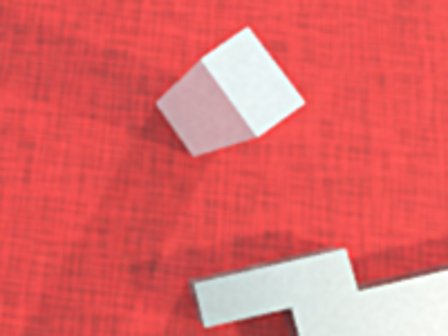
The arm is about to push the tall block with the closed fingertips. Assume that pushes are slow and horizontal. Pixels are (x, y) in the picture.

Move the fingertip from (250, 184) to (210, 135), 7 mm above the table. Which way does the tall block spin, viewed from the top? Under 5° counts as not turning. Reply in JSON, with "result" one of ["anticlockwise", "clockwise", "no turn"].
{"result": "no turn"}

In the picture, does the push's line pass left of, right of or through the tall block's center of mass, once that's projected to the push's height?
Through it

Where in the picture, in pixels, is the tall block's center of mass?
(216, 102)

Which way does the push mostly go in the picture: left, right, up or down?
up
